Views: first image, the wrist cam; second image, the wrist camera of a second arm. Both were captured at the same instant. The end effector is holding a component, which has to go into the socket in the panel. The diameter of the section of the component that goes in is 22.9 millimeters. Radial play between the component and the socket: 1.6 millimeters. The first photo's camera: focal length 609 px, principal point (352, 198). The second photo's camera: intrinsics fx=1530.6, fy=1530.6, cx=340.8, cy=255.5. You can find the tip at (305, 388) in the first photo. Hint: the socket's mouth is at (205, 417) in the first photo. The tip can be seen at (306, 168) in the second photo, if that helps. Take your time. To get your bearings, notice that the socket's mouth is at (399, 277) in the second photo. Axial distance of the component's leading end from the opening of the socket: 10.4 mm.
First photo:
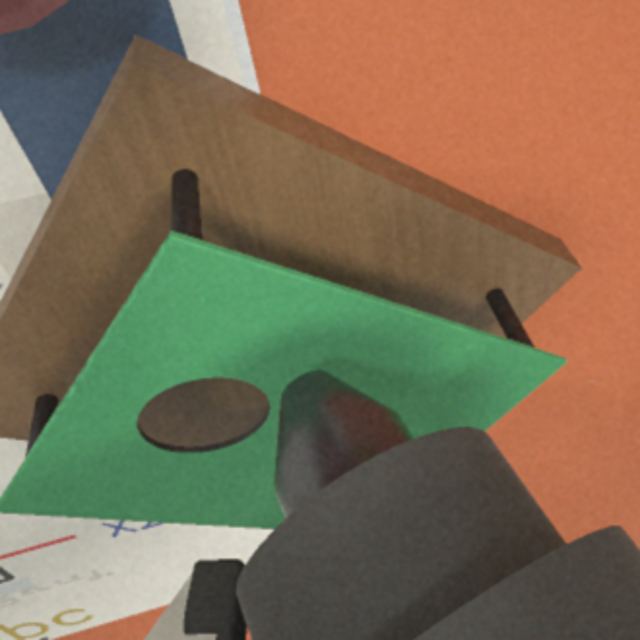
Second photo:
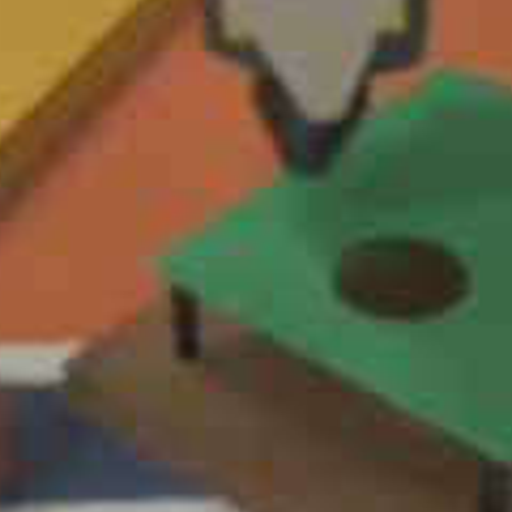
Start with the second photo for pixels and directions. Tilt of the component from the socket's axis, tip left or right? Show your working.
Tip at (306, 168)
10 mm back along its center line: (309, 119)
If it were straight, that would be at (306, 124)
The difference has a component of 2.5 px right
At about 5.27 px/mm, that's 2.5 / 5.27 = 0.5 mm
Its tail end leans asin(0.5 / 10) = 3° that way, so its tip points left
So: Left

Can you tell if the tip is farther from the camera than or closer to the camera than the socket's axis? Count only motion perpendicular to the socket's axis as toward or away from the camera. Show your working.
The second photo: tip at (306, 168), socket at (399, 277)
The first photo: tip at (305, 388), socket at (205, 417)
Let g be the gap along the axis, d the offset away from the second photo's camera, and s the offset to the right in the second photo
s ≈ -18.2 mm
In the second photo it looks 20.2 mm out along the axis: 0.79 g + 0.62 d + 0.03 s = 20.2
In the first photo it looks 17.2 mm across the axis (right is positive): 0.99 d + 0.15 s = 17.2
Solving: g = 10.5 mm, d = 20.1 mm
So: Farther

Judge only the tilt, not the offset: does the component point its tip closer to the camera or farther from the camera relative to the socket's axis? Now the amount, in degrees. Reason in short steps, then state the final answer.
Tip at (306, 168)
10 mm back along its center line: (309, 119)
If it were straight, that would be at (306, 124)
The difference has a component of 6.9 px farther from the camera
At about 2.84 px/mm, that's 6.9 / 2.84 = 2.4 mm
Its tail end leans asin(2.4 / 10) = 14° that way, so its tip points closer to the camera
So: 14° closer

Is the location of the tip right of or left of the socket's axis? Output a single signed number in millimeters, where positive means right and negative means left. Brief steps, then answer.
Tip at (306, 168), socket at (399, 277)
Gap along the axis ≈ 10.4 mm
Pushed straight in, it lands at (306, 212)
Its miss has a component of 94.9 px left
Scale that way ≈ 5.21 px/mm
Offset = 94.9 / 5.21 = 18.2 mm
So: -18.2
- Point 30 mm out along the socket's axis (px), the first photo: (214, 579)
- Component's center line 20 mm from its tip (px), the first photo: (359, 492)
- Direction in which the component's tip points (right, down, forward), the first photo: [-0.46, -0.59, 0.66]
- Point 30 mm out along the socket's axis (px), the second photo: (406, 142)
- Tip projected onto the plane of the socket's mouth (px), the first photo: (296, 340)

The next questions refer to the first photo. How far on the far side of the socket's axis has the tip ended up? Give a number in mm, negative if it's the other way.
-19.5
